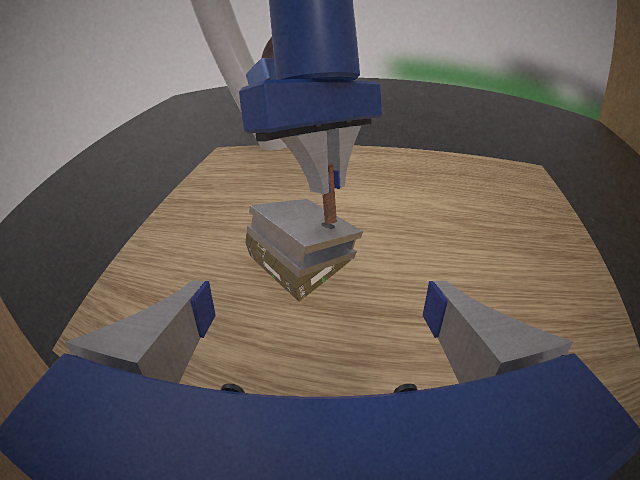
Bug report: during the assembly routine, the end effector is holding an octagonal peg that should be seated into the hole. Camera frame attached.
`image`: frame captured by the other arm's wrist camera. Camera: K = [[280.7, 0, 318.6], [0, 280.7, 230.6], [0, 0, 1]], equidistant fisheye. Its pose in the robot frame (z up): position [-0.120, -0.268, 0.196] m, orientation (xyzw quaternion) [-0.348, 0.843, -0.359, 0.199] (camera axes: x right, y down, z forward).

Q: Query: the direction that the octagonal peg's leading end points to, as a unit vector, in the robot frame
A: [-0.21, 0.19, -0.96]

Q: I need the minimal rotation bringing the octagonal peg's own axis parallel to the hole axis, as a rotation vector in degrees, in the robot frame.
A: [13, -11, -5]

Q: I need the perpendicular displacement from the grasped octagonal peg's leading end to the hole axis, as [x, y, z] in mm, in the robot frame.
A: [-0.9, 3.2, 1.4]

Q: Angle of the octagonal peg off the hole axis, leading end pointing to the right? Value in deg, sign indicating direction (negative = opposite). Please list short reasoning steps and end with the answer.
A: Leading end at (330, 221)
20 mm back along its center line: (329, 199)
If it were straight, that would be at (336, 200)
The difference has a component of 7.0 px to the left
At about 1.17 px/mm, that's 7.0 / 1.17 = 6.0 mm
Its rear end leans asin(6.0 / 20) = 17° that way, so its leading end points to the right
Final answer: 17

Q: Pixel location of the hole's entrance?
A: (328, 225)

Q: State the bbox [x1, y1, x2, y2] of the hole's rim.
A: [321, 222, 334, 228]

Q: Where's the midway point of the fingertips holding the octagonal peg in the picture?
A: (327, 189)

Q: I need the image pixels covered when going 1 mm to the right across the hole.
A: 1.1

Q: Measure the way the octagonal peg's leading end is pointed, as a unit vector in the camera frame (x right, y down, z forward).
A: [0.09, 0.90, 0.42]

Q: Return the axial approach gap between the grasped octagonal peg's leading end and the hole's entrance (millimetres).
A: 3.0

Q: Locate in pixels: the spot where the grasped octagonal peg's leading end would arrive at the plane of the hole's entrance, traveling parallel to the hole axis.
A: (330, 224)
